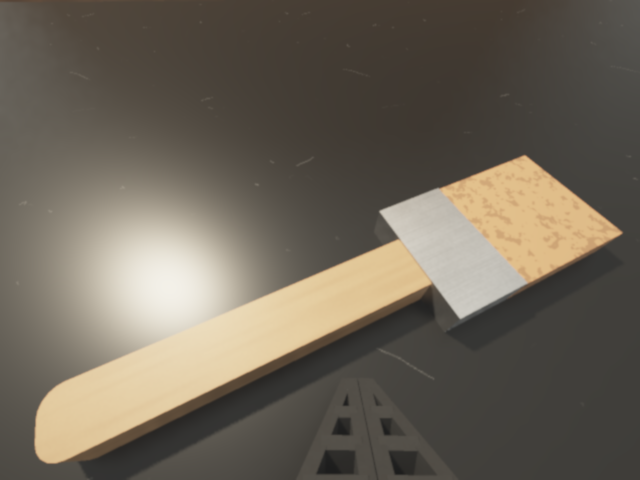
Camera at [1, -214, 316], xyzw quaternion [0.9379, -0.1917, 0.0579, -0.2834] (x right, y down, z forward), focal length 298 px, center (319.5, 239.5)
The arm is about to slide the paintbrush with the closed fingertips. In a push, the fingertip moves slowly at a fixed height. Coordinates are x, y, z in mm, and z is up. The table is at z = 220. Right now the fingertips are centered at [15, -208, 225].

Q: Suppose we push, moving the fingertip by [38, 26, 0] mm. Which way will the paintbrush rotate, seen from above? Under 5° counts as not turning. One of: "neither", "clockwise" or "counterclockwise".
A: neither

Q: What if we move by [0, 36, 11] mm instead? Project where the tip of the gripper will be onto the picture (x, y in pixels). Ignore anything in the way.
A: [306, 262]
